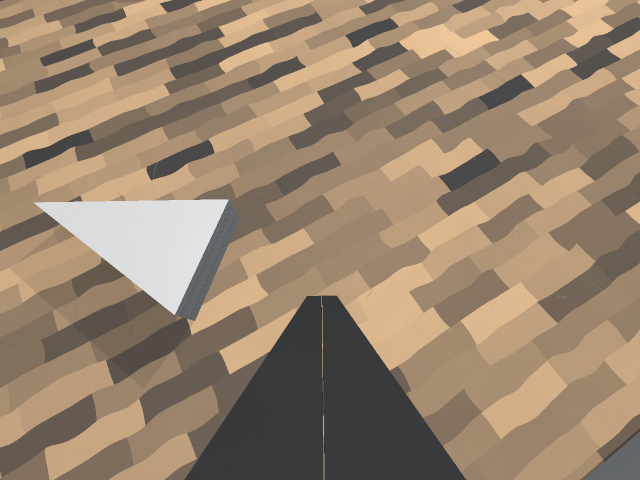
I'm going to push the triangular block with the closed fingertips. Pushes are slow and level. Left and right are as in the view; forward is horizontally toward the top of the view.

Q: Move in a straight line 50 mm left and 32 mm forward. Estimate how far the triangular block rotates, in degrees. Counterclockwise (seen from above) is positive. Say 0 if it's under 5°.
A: 7

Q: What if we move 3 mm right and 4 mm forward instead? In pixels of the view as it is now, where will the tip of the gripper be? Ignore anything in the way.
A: (330, 294)
